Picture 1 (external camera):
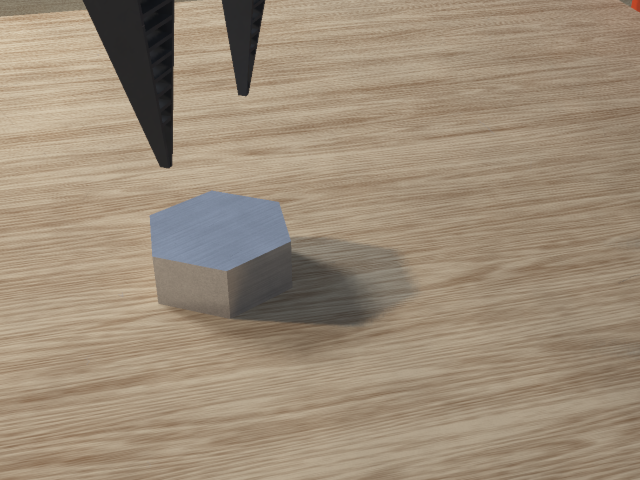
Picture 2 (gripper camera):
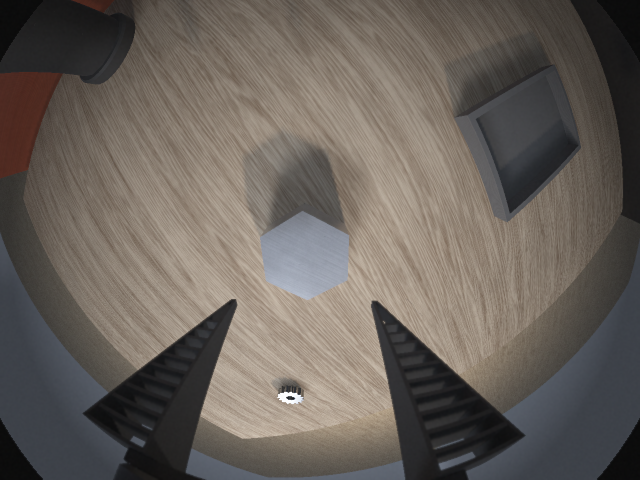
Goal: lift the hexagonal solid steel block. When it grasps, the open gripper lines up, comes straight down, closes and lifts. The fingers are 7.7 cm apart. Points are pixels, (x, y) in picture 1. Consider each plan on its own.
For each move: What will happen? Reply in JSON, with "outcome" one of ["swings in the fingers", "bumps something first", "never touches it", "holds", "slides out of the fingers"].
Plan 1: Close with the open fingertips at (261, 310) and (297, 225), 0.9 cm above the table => {"outcome": "slides out of the fingers"}
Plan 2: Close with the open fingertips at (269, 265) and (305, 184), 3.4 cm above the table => {"outcome": "never touches it"}
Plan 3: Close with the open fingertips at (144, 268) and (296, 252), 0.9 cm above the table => {"outcome": "holds"}
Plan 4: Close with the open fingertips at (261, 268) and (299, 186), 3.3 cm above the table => {"outcome": "never touches it"}
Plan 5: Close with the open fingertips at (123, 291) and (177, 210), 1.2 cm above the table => {"outcome": "slides out of the fingers"}
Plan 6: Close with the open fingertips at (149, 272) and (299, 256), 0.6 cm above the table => {"outcome": "holds"}
